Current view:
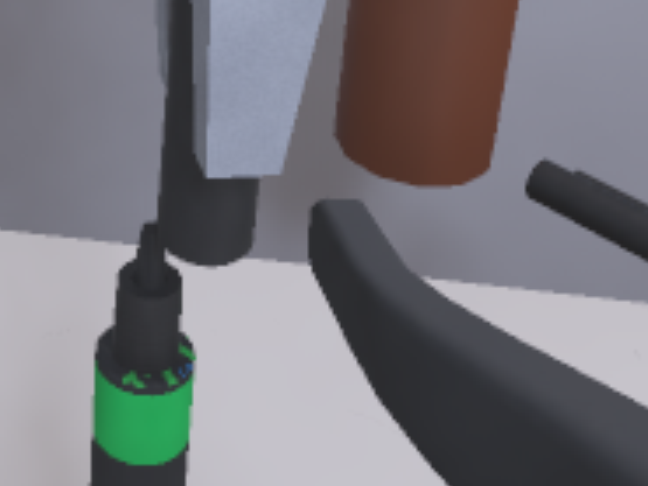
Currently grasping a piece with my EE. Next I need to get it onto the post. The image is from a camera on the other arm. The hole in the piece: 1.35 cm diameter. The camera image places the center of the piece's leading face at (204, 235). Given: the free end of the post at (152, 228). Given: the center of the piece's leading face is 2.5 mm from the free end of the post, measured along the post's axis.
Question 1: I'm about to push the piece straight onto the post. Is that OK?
Not yet. Swing the piece's upper end 3° to the far side, pivoting on its bottom. Shift the piece 8.9 mm left and 4.1 mm to the far side. Then push it straight on.
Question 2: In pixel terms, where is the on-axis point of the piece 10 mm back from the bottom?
(208, 187)
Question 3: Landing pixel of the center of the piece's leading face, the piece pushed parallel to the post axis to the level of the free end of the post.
(203, 247)
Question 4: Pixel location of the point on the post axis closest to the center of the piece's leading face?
(153, 216)
